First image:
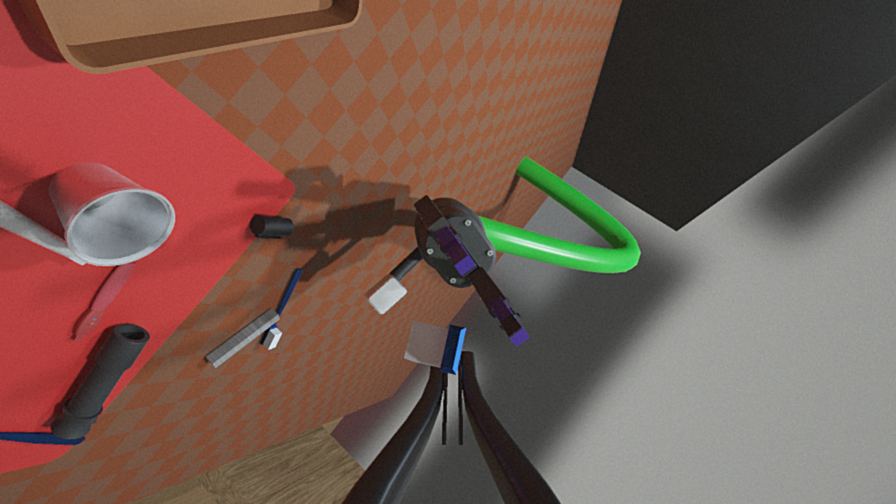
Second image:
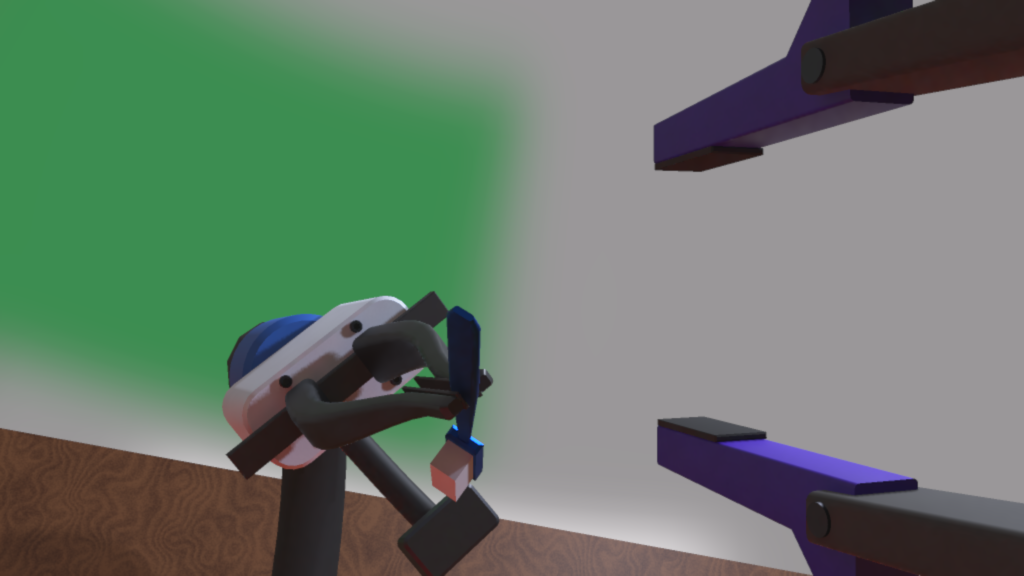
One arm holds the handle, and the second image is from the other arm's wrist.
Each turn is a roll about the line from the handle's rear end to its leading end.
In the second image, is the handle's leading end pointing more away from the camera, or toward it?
Toward
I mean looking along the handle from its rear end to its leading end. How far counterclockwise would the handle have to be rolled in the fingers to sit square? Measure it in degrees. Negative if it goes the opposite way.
+12
